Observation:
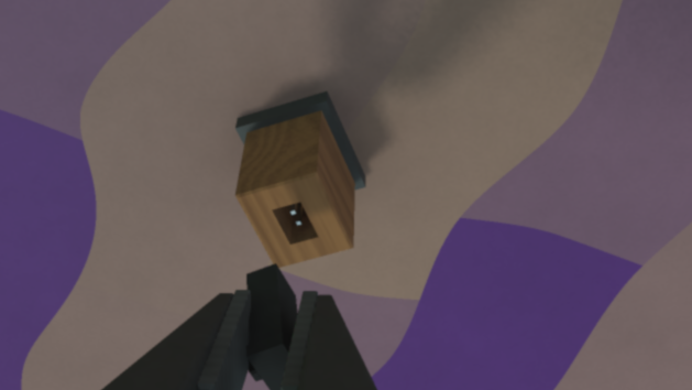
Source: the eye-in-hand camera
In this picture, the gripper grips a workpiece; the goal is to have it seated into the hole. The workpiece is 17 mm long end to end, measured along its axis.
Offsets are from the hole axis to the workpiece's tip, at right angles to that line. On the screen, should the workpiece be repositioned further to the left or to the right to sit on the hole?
It should be repositioned further to the right.
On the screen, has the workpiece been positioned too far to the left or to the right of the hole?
It has been positioned too far to the left.
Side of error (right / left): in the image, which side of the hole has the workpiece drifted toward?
Left
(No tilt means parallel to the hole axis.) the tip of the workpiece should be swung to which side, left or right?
right
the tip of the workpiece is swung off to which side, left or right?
left
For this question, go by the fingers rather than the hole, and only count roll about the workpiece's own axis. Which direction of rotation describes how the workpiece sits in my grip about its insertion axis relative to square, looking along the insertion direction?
Counterclockwise
